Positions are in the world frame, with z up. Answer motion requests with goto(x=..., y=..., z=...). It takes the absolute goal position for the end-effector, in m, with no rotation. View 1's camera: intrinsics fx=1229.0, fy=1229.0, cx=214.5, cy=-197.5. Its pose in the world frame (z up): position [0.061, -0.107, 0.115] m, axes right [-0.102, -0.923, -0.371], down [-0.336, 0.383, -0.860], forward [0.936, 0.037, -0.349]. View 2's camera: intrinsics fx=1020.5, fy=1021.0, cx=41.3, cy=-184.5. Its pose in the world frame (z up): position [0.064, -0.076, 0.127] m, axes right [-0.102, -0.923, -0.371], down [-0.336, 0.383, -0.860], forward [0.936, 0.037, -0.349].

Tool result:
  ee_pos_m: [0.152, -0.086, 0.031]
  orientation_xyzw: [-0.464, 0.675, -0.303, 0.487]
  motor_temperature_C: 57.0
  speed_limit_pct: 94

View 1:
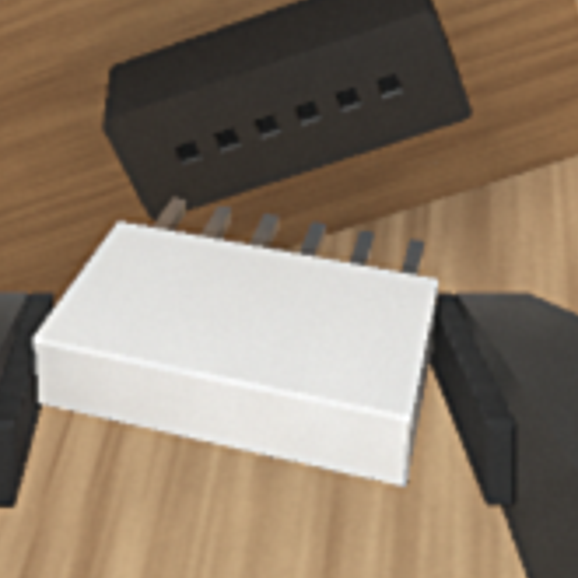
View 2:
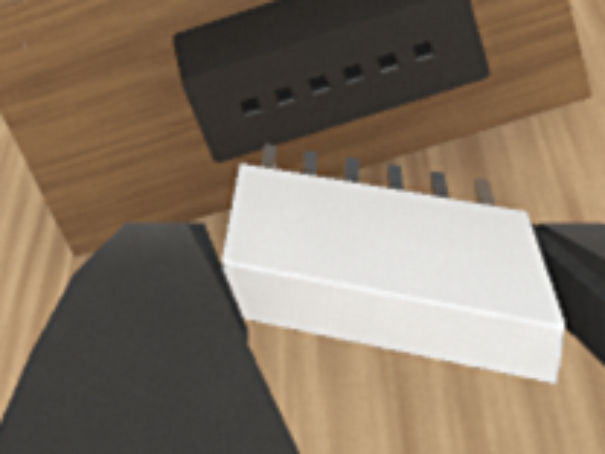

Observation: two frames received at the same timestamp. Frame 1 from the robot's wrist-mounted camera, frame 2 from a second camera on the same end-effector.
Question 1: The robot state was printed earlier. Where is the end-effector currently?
[0.152, -0.086, 0.031]
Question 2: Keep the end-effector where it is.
goto(x=0.152, y=-0.086, z=0.031)
